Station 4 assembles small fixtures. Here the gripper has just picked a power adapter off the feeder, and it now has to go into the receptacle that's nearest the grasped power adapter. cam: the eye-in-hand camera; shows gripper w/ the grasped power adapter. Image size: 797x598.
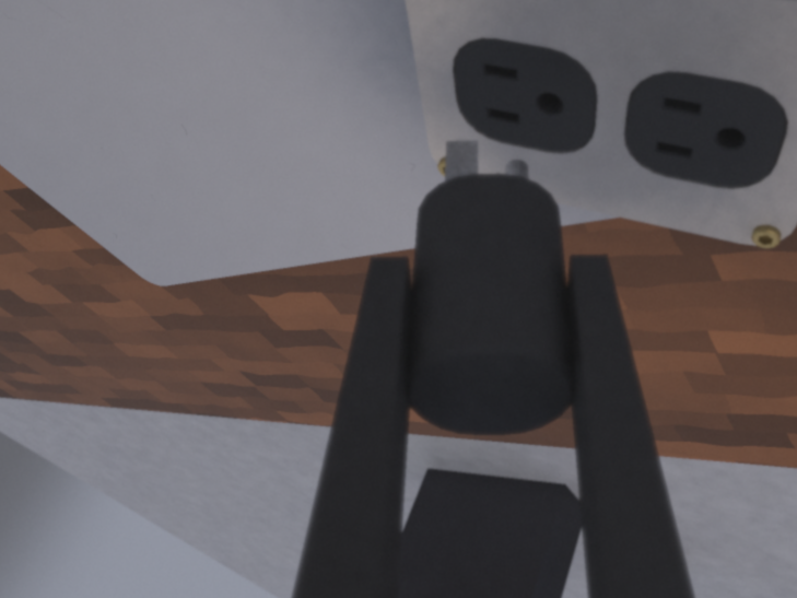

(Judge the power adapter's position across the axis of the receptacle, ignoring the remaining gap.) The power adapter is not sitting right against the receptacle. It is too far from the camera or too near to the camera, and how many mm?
Too near to the camera, by 0.6 mm.

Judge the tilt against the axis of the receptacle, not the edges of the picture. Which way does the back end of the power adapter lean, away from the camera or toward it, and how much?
Toward the camera, 15 degrees.

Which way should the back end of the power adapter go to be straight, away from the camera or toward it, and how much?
Away from the camera, 15 degrees.

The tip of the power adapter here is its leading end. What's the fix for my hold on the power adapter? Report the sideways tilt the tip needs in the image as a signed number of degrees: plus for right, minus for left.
15°

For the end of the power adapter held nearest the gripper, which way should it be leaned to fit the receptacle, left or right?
left

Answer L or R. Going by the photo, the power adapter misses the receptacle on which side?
L

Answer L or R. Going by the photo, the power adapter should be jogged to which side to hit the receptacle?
R

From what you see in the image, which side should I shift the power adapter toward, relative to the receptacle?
The right
